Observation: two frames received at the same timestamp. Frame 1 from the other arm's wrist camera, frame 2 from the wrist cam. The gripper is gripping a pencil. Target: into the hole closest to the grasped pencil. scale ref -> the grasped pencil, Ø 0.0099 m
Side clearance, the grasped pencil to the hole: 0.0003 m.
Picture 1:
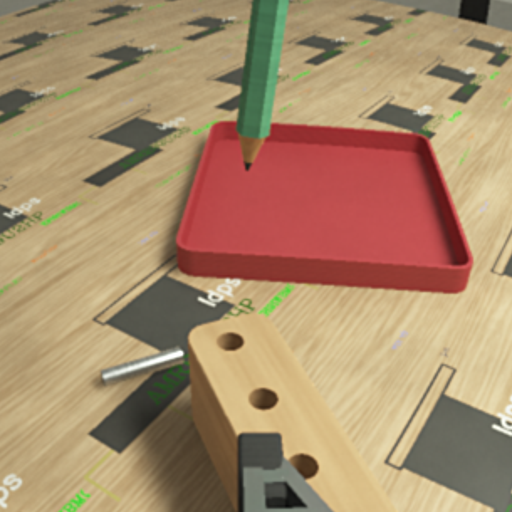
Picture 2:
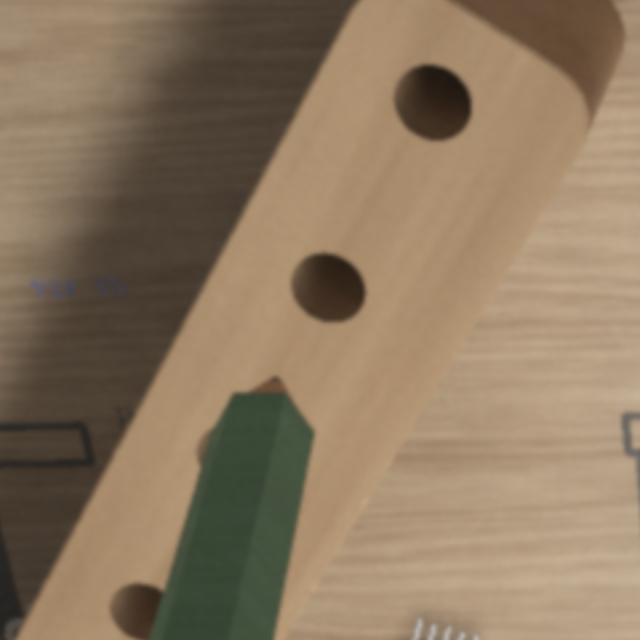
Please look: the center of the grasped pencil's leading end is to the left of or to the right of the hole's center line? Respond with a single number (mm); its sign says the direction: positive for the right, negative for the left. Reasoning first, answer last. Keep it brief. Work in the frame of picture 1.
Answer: Leading end at [247, 170], hole at [230, 341]
Gap along the axis ≈ 75.4 mm
Pushed straight in, it lands at [243, 353]
Its miss has a component of 13.1 px to the right
Scale that way ≈ 2.68 px/mm
Offset = 13.1 / 2.68 = 4.9 mm
=> 4.9
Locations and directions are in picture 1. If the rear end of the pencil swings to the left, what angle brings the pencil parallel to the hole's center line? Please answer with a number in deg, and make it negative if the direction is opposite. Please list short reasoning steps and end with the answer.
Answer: Leading end at [247, 170]
50 mm back along its center line: [269, 5]
If it were straight, that would be at [250, 6]
The difference has a component of 20.4 px to the right
At about 3.72 px/mm, that's 20.4 / 3.72 = 5.5 mm
Its rear end leans asin(5.5 / 50) = 6° that way, so its leading end points to the left
=> 6
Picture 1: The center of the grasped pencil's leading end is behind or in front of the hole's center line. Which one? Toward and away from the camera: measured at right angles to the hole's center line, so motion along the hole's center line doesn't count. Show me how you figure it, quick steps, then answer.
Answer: Picture 1: leading end at [247, 170], hole at [230, 341]
Picture 2: leading end at [276, 380], hole at [433, 103]
Let g be the gap along the axis, d the offset away from picture 1's camera, and s the offset to the right in picture 1
s ≈ 4.9 mm
In picture 1 it looks 51.1 mm out along the axis: 0.74 g + 0.68 d - 0.01 s = 51.1
In picture 2 it looks 32.4 mm out along the axis: 0.34 g - 0.9 d + 0.29 s = 32.4
Solving: g = 74.8 mm, d = -6.2 mm
=> In front
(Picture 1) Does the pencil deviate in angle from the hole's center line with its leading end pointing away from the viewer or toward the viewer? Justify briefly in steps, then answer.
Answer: If it were straight, the pencil would be seen about 63° from end-on
It's seen about 69° from end-on
Its rear end leans 69 - 63 = 6° away from the viewer, so its leading end points toward the viewer
=> Toward
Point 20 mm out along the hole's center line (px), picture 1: [230, 300]
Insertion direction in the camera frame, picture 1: [-0.01, 0.77, 0.63]
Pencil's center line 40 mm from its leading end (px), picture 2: [227, 578]
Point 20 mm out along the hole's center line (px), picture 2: [402, 147]
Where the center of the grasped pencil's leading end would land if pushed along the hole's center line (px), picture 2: [420, 159]
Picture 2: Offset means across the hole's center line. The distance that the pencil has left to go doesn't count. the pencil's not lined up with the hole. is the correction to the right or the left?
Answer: to the right
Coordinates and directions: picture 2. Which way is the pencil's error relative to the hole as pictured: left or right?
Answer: Left
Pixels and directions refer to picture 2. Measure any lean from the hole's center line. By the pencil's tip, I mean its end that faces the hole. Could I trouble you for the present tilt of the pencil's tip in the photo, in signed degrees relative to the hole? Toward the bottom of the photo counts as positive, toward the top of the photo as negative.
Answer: -2°
